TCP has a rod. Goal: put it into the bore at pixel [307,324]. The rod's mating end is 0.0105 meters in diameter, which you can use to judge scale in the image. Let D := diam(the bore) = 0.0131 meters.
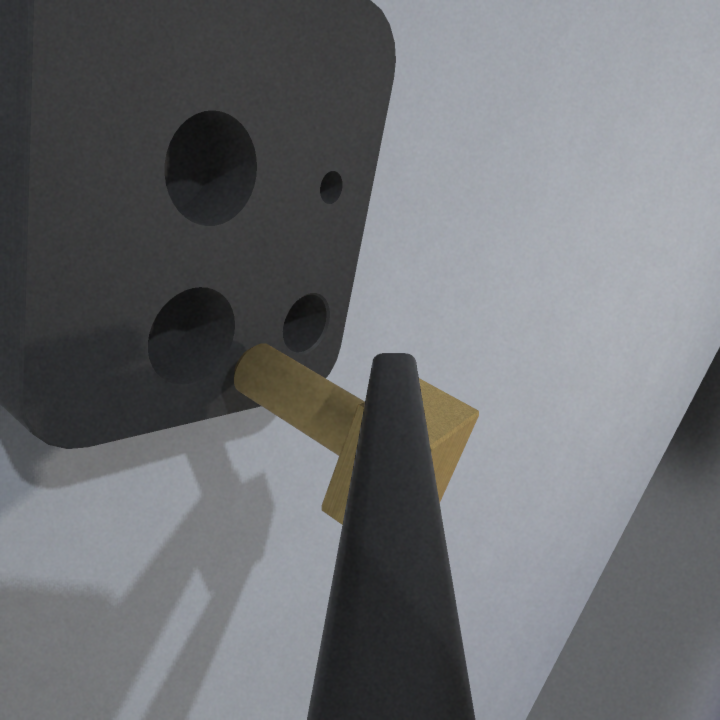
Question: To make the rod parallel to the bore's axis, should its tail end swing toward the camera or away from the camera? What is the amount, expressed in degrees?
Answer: toward, 11 degrees

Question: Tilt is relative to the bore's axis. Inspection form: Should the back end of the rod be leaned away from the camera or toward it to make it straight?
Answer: The back end should be leaned 11° toward the camera.

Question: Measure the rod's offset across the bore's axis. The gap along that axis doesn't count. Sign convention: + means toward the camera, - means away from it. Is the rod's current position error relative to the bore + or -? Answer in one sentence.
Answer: The error is +.

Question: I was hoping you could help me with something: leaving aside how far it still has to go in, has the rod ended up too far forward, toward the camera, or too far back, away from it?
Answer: forward

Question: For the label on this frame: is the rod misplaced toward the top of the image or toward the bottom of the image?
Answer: Bottom

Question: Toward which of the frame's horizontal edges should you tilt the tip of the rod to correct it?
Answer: Toward the bottom edge

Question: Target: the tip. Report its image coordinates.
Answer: [248, 364]

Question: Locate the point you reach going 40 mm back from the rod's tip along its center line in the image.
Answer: [423, 472]

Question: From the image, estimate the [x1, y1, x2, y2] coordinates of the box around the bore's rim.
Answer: [284, 295, 328, 353]

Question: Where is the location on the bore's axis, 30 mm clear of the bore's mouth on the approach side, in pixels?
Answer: [418, 374]

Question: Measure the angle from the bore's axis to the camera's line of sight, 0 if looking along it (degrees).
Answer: 50 degrees

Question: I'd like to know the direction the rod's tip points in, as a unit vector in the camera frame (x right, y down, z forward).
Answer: [-0.80, -0.45, 0.40]

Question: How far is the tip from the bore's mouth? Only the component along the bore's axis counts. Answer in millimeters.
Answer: 3.5 mm

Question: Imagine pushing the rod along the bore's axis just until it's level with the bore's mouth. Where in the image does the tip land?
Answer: [237, 358]

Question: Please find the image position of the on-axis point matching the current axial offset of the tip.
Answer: [318, 329]

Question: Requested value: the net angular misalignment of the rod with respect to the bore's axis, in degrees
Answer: 12 degrees
